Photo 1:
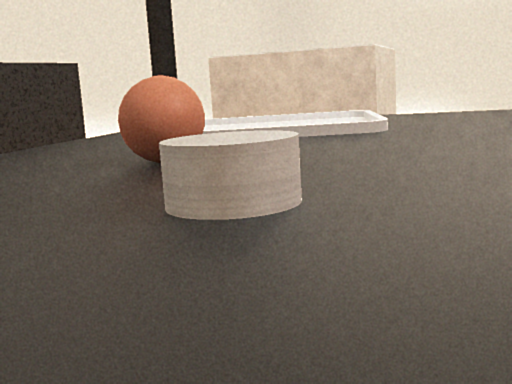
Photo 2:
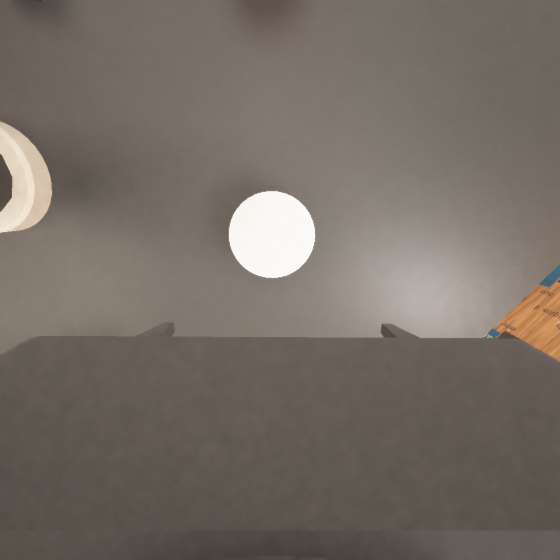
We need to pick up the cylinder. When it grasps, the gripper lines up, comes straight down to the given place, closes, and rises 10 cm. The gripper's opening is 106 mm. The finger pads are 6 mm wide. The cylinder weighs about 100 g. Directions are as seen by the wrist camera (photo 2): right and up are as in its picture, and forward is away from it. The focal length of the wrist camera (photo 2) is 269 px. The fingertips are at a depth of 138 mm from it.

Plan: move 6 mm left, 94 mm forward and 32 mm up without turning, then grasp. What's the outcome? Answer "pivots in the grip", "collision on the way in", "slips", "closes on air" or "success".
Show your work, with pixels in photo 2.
Open fingertips: (210, 269) and (333, 270)
Their height above the table: 20 mm
Way in: clear.
The fingers overlap it by 13 mm from their tips.
They meet a corner or a slope.
That's too steep for friction to hold.
Answer: slips

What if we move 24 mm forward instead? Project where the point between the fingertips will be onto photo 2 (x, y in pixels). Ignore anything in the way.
(278, 320)

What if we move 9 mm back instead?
(277, 330)

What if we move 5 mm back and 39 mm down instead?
(277, 408)

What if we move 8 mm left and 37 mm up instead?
(262, 255)

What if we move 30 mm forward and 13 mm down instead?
(278, 339)

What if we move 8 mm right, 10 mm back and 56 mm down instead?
(295, 450)

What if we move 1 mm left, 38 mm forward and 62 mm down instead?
(276, 412)

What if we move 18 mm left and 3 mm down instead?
(243, 333)
